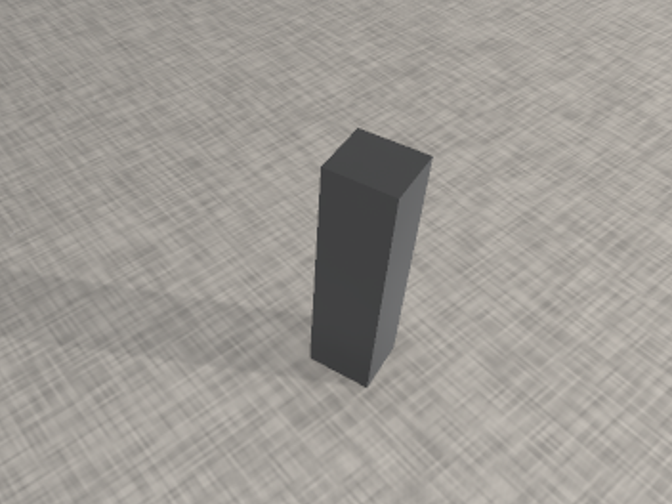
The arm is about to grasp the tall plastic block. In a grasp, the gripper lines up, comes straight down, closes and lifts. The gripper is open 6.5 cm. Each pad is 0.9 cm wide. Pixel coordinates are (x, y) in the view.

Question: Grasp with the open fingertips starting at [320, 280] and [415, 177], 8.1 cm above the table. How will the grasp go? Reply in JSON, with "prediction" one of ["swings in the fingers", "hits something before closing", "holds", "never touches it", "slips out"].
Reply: {"prediction": "holds"}
